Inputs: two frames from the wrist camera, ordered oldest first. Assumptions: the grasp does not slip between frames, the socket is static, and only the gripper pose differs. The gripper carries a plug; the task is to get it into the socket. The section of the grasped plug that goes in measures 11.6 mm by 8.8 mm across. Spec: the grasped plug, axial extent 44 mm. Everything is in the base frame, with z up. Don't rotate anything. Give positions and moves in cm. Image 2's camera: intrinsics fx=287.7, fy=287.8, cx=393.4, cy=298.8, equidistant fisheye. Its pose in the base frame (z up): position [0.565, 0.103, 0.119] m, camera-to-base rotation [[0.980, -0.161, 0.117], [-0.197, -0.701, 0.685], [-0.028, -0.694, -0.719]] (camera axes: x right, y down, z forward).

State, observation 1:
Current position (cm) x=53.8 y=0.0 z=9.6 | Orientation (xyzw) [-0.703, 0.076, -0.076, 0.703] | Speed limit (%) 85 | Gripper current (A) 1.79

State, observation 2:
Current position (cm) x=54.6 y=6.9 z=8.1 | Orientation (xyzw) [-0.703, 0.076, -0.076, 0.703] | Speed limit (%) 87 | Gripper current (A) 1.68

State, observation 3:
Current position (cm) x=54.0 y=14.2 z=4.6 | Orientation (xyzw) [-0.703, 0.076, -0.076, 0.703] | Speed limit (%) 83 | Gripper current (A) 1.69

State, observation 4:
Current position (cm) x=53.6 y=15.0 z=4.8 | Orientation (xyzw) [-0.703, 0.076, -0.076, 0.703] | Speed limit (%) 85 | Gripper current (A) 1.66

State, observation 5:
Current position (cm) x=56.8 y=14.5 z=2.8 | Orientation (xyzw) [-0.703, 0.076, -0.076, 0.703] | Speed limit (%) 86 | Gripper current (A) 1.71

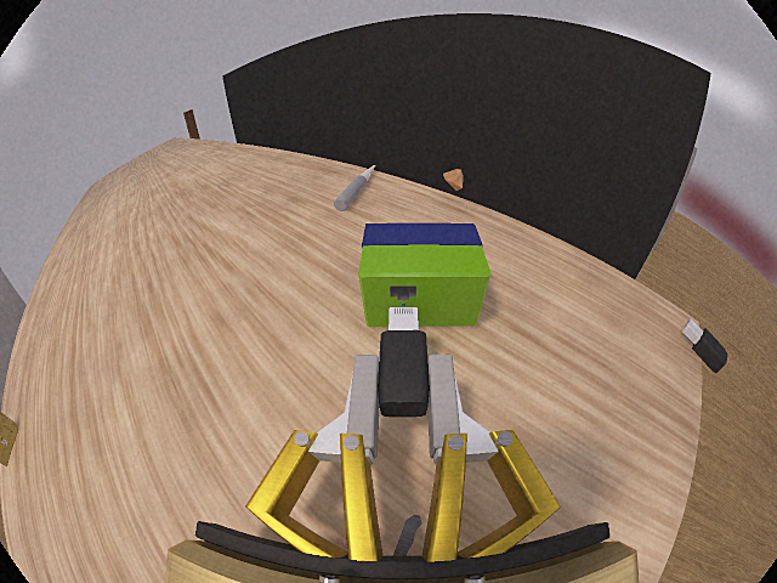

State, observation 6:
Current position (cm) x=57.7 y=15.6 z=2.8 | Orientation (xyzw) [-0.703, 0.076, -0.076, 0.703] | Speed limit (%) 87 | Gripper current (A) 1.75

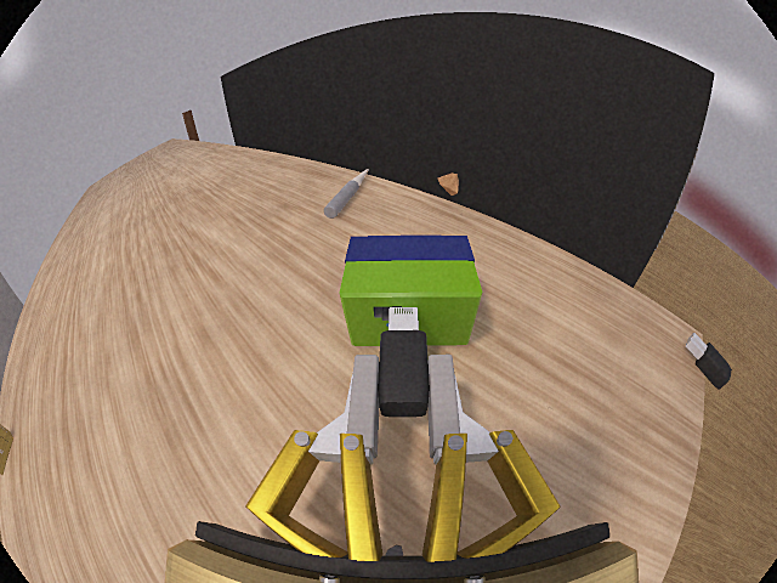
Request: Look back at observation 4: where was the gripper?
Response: x=53.6 y=15.0 z=4.8
